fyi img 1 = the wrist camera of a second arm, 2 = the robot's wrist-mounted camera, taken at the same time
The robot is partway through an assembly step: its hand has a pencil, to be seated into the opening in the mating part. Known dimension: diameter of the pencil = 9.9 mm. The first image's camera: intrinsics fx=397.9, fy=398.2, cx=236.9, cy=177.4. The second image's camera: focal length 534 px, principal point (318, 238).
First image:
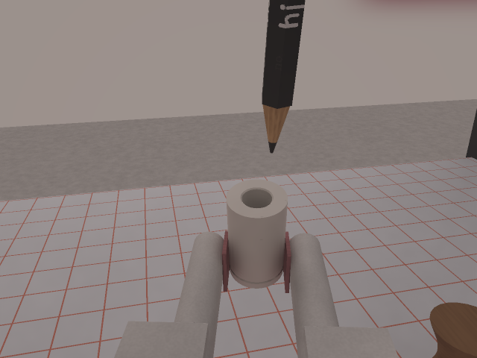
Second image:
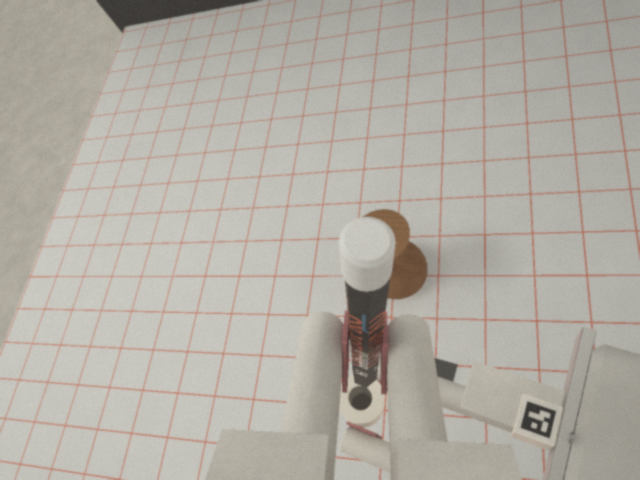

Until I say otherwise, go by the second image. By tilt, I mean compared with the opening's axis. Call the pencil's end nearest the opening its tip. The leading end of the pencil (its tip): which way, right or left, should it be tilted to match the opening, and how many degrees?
Right, 1.5°
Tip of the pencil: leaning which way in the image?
Left
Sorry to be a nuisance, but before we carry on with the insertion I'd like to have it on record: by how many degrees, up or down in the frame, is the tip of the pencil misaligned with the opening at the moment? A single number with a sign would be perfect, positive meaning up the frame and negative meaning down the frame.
-2.8°
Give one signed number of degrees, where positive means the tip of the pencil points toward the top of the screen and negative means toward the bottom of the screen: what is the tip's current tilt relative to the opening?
-2.8
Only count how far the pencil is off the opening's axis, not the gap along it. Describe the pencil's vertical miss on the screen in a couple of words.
Too far up
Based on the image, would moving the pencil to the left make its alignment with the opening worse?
No
